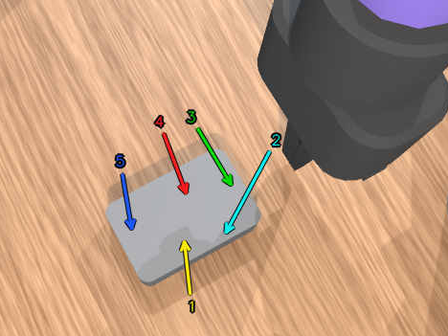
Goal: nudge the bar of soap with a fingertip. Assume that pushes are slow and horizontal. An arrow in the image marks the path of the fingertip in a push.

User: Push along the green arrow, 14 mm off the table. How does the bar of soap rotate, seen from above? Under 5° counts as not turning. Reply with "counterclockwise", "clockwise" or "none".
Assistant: clockwise
